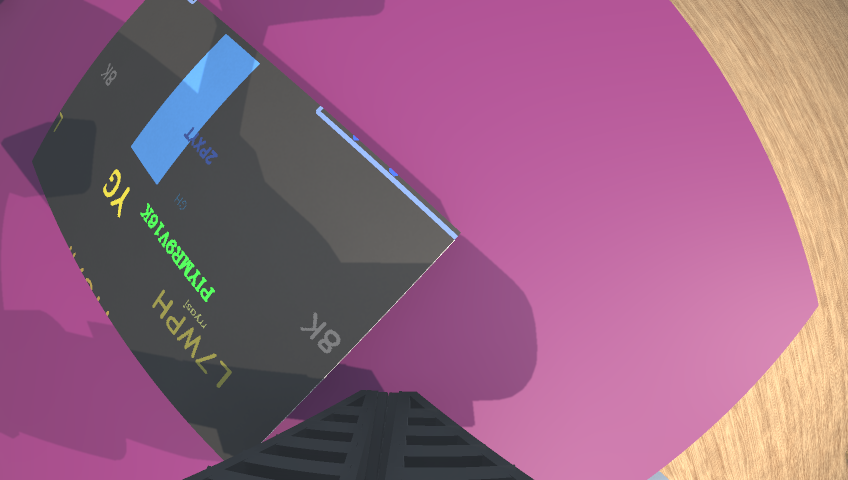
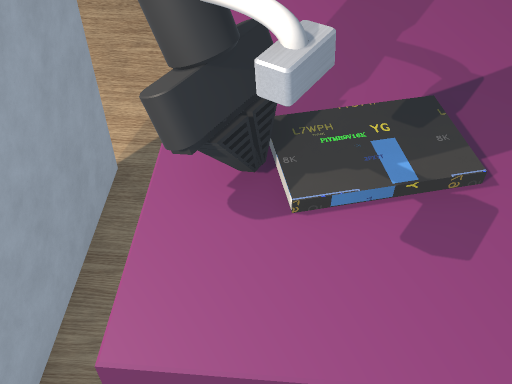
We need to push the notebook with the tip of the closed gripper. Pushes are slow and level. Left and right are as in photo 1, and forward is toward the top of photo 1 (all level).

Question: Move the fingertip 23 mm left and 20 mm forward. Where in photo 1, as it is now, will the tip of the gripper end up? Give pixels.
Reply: (299, 330)

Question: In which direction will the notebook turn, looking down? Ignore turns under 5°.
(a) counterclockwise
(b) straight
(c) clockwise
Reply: b
